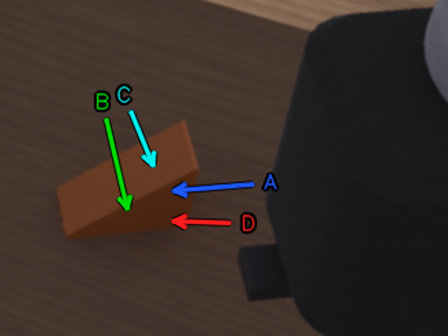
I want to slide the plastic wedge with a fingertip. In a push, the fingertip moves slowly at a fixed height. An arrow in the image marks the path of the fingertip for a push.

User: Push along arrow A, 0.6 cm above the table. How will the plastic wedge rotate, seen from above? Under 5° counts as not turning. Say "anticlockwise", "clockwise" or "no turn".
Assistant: no turn
